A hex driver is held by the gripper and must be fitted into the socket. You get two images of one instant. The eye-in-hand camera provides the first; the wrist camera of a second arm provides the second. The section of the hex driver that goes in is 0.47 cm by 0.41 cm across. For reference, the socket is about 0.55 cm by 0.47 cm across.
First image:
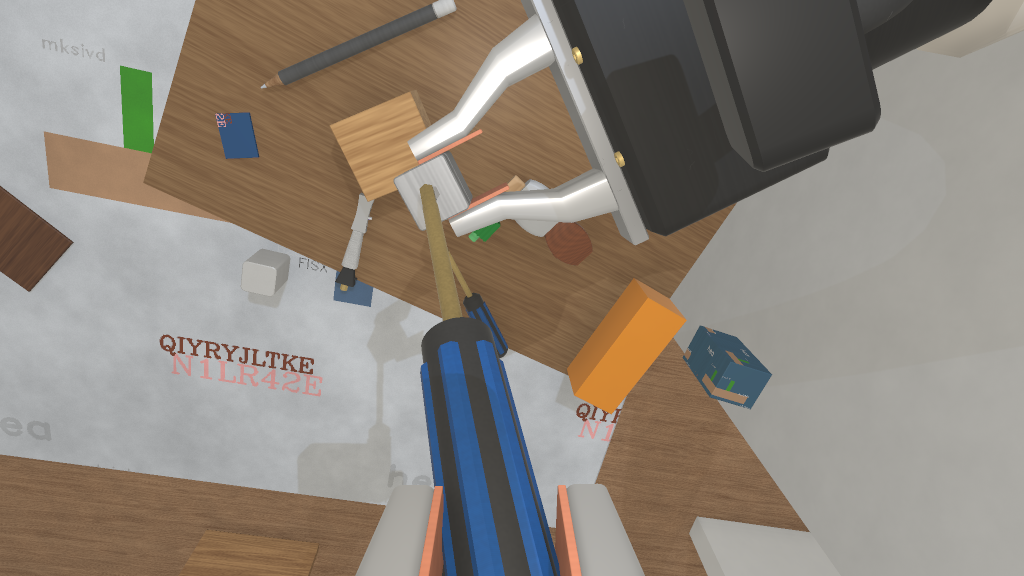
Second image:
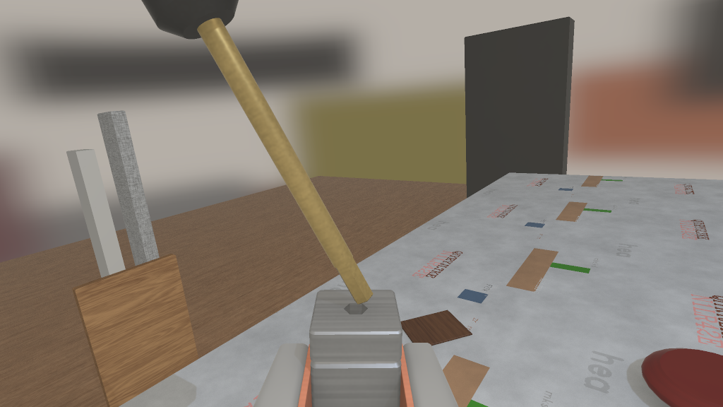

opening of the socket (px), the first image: (431, 193)
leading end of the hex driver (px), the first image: (426, 189)
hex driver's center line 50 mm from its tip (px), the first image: (448, 297)
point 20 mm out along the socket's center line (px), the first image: (422, 203)
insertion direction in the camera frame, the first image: [-0.02, -0.30, 0.95]
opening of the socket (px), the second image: (355, 308)
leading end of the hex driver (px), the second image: (364, 298)
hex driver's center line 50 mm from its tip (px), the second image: (245, 87)
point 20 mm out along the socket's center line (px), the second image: (355, 222)
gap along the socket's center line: 2.4 mm
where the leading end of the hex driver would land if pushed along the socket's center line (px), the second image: (364, 307)
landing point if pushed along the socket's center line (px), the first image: (427, 188)

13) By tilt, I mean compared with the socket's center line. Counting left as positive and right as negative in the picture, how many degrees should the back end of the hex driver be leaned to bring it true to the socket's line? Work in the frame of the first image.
12°

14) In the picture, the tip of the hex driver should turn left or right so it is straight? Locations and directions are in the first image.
right

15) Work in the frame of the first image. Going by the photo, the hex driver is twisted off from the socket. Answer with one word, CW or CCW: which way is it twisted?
CW

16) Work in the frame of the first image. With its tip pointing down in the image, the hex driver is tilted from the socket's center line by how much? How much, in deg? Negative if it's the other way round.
-24

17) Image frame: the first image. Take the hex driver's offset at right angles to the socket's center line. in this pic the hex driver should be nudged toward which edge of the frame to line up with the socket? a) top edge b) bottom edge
b

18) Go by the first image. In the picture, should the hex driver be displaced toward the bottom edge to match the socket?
Yes
